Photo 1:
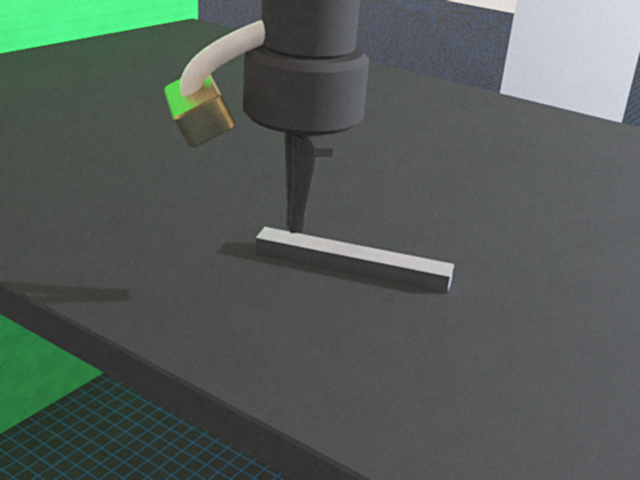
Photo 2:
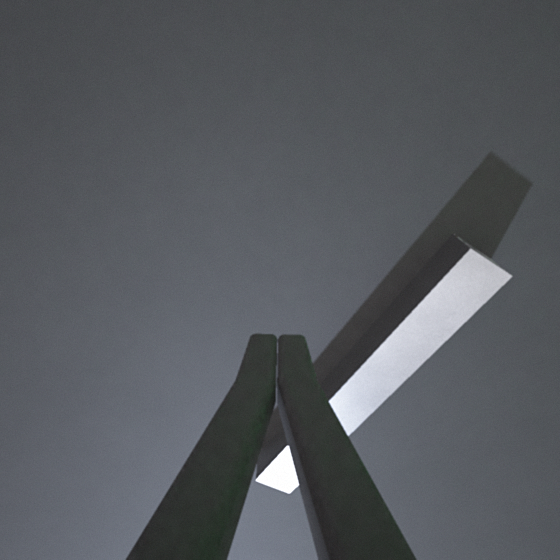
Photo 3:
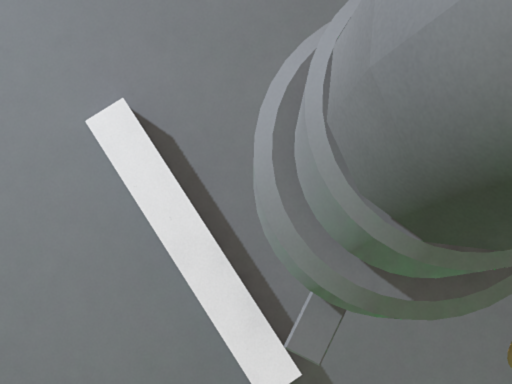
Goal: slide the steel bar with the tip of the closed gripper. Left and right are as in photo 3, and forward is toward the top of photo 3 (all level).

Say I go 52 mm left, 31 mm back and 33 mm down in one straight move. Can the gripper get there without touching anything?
Yes
